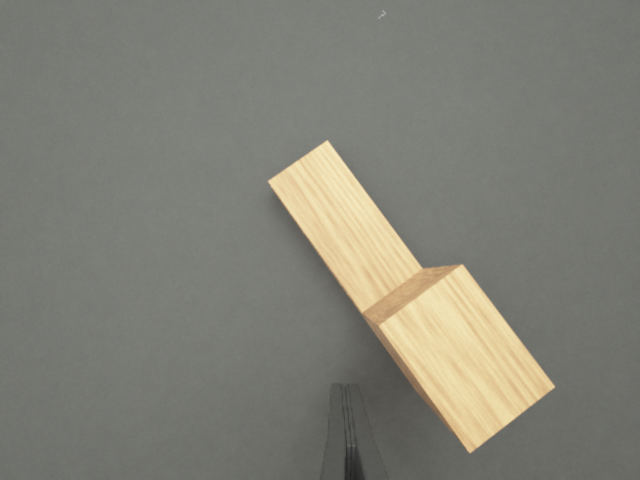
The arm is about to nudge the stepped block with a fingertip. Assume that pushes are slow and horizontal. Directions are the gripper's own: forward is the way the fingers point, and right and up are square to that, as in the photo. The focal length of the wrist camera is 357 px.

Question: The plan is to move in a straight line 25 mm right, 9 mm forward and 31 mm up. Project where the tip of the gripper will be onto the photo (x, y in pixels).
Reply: (406, 318)

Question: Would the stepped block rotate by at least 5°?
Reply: Yes
